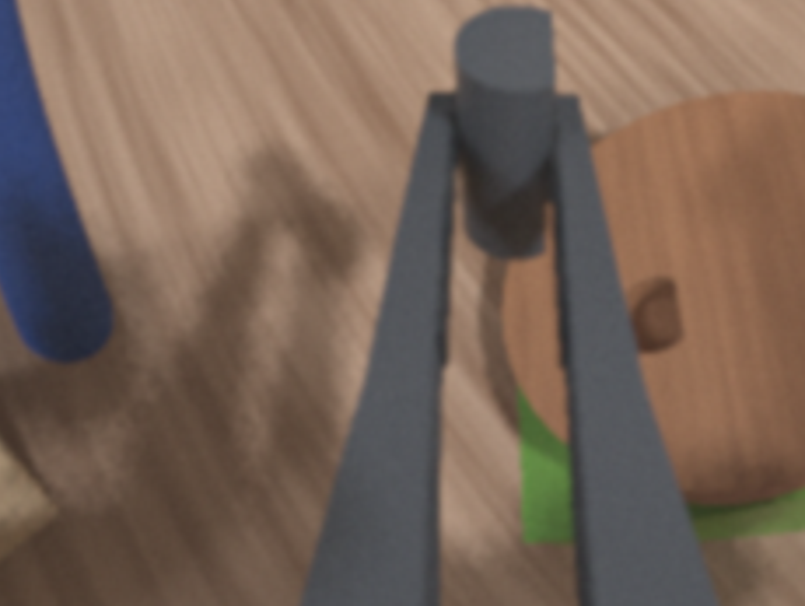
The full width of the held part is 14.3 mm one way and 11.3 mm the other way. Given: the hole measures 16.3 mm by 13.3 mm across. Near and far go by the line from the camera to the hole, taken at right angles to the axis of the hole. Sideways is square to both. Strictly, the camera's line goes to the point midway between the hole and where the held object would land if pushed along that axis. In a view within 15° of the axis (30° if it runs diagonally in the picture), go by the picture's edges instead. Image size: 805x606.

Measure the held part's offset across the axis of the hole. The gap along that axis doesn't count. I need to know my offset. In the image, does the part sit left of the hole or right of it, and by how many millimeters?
Left of it, 10.7 mm
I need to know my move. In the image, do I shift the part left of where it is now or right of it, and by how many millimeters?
Right of it, 10.7 mm
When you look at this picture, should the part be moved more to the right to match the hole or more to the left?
right
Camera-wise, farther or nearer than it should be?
Nearer
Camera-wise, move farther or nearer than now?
Farther
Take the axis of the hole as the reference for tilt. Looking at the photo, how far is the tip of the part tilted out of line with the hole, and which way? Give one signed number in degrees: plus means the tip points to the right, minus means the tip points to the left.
-20°
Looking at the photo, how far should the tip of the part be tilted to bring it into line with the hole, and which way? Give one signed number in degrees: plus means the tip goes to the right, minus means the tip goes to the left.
20°
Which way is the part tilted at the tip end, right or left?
Left
